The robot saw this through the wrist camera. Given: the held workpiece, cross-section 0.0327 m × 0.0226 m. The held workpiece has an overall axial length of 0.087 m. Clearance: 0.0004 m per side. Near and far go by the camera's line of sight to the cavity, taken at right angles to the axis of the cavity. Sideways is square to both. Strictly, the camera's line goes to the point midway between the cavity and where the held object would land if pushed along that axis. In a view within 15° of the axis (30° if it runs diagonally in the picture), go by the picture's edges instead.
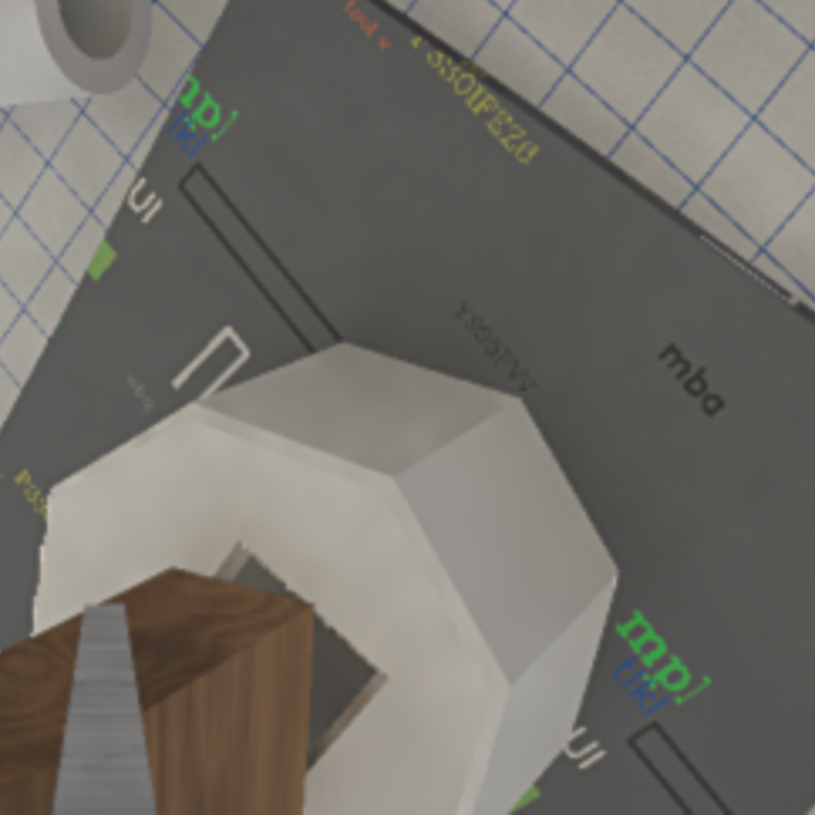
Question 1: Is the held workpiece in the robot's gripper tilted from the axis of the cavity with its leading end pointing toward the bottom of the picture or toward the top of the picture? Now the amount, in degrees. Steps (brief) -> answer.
Leading end at (239, 690)
30 mm back along its center line: (101, 779)
If it were straight, that would be at (101, 779)
The difference has a component of 0.0 px toward the bottom of the picture
At about 8.05 px/mm, that's 0.0 / 8.05 = 0.0 mm
Its tail end leans asin(0.0 / 30) = 0° that way
=> 0 degrees

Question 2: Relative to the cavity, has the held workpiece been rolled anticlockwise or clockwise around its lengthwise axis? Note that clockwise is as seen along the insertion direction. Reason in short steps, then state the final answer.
Across its leading end, its midline runs from (235, 789) to (242, 583)
Matched to the cavity, that would run from (185, 757) to (297, 615)
So it's rolled about 32° anticlockwise
=> Anticlockwise
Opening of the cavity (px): (244, 695)
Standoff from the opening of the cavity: 0.2 mm
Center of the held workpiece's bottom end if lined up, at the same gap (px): (244, 695)
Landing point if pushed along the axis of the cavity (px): (239, 690)
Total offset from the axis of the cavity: 1.0 mm
